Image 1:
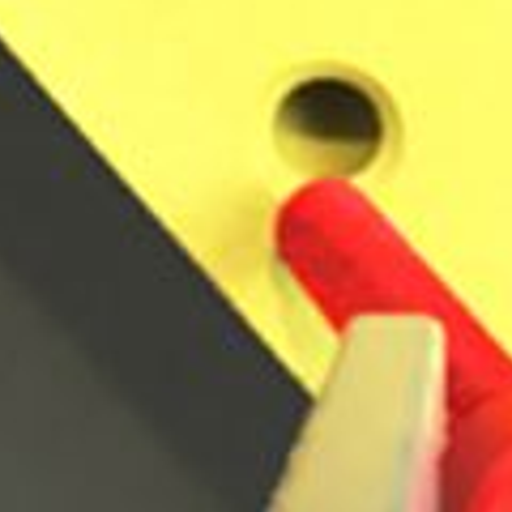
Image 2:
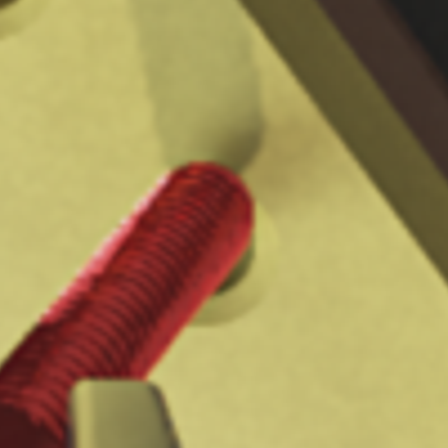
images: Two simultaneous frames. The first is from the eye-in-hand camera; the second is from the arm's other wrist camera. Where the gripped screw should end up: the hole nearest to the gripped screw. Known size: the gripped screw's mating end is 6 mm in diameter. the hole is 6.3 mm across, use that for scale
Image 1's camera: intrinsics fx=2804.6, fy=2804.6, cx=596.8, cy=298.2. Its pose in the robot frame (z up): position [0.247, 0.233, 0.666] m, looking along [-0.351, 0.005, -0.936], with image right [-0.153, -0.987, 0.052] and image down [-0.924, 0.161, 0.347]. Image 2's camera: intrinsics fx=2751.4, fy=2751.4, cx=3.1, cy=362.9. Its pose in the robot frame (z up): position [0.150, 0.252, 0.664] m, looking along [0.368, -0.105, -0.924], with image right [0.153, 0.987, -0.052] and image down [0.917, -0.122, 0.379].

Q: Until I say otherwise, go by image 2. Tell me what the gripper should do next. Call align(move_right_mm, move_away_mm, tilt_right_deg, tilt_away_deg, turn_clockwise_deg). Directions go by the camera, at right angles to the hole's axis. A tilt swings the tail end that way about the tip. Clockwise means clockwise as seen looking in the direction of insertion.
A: align(-0.4, 3.9, 16, 0, 0)
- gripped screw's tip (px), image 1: (323, 227)
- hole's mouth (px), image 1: (325, 137)
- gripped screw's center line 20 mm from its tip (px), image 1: (424, 350)
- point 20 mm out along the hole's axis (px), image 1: (309, 259)
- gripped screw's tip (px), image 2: (206, 209)
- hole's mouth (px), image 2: (201, 254)
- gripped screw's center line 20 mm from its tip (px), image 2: (96, 344)
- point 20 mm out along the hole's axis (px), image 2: (207, 393)
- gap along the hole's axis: 0.0037 m
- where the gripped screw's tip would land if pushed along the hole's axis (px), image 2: (204, 188)
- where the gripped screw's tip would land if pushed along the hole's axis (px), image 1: (326, 205)

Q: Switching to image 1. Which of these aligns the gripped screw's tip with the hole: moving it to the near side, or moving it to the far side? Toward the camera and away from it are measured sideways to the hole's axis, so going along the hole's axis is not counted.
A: near side

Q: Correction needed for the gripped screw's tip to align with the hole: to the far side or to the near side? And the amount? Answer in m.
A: near side, 0.0039 m
